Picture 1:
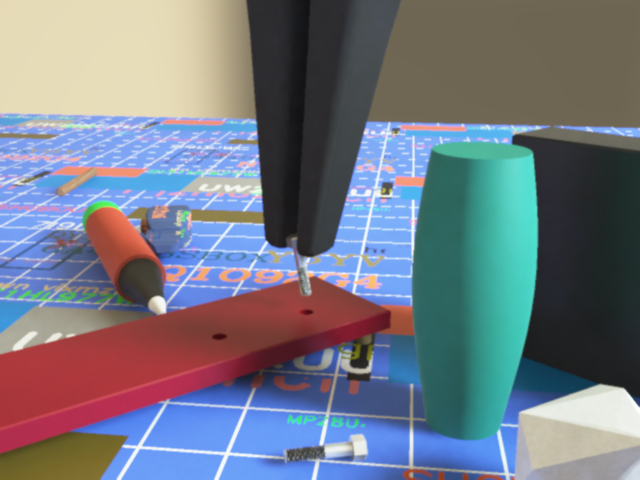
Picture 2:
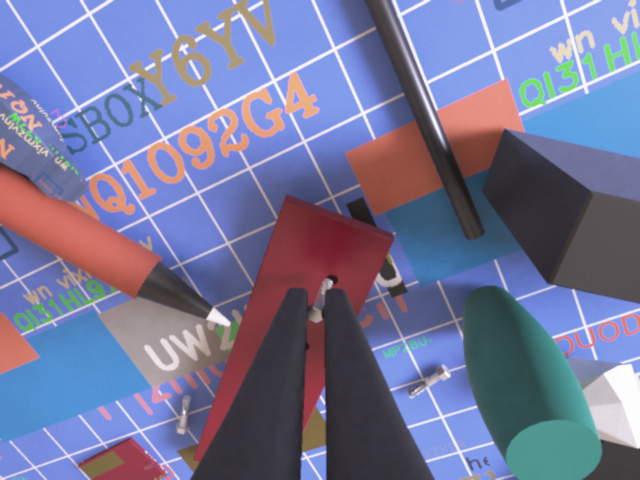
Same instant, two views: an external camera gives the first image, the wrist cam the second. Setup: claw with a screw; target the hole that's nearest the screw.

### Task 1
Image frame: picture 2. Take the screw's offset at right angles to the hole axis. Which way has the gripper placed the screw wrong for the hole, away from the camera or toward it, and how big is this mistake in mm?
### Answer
Toward the camera, 1.3 mm.
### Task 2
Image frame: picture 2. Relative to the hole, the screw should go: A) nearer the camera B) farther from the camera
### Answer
B
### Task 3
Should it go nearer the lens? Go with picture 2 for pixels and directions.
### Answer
No
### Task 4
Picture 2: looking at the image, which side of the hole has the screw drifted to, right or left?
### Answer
left
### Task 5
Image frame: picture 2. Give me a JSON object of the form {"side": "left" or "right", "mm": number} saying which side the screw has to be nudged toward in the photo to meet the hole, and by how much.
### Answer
{"side": "right", "mm": 1.2}
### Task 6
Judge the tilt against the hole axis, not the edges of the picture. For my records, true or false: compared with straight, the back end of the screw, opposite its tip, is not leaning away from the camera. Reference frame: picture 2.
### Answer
False
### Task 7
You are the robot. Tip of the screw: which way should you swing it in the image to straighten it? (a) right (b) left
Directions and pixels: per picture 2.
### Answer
b
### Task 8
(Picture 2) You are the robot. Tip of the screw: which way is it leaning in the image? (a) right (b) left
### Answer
a
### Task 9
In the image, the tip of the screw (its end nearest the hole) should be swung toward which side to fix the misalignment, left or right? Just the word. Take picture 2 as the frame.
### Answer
left
